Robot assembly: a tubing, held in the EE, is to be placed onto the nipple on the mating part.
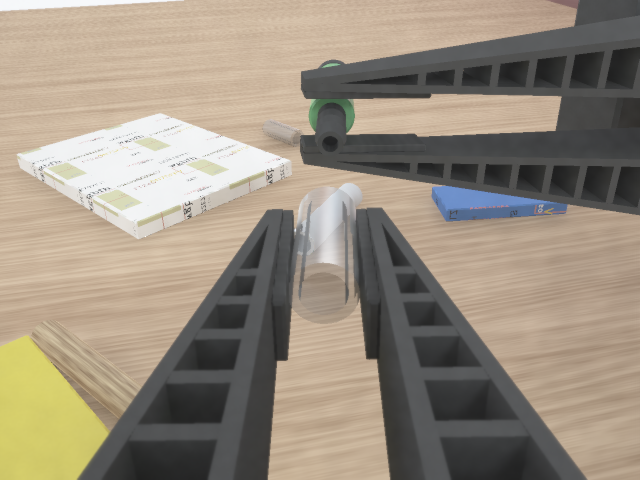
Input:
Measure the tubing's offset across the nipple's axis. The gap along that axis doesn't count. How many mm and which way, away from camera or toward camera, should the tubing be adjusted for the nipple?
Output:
7.4 mm toward the camera.
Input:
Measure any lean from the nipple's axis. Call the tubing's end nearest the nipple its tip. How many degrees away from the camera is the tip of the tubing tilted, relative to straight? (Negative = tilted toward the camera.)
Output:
-3°
